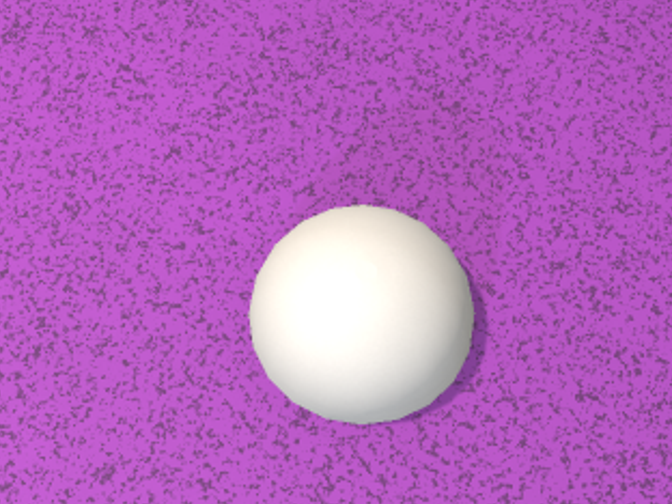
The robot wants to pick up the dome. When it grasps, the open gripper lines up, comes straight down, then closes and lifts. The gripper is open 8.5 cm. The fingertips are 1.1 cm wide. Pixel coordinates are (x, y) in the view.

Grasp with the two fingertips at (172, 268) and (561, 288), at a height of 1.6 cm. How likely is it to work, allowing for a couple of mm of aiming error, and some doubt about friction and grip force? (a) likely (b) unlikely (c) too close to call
b
